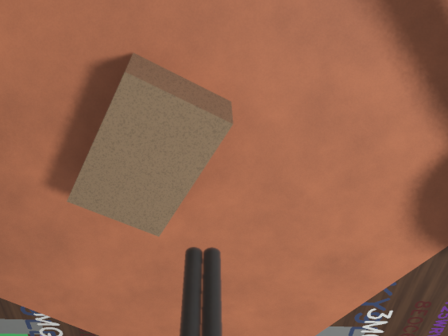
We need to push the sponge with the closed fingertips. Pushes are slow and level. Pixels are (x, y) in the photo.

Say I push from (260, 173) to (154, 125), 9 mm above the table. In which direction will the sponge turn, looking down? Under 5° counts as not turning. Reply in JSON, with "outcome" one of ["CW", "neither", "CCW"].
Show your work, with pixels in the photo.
In the photo, it goes mostly left.
The center of mass is at (147, 152). Projected to the push's height, it's at (148, 148).
The push's line passes above the center of mass.
Pushing left, above the center of mass, turns it counterclockwise.
Answer: {"outcome": "CCW"}
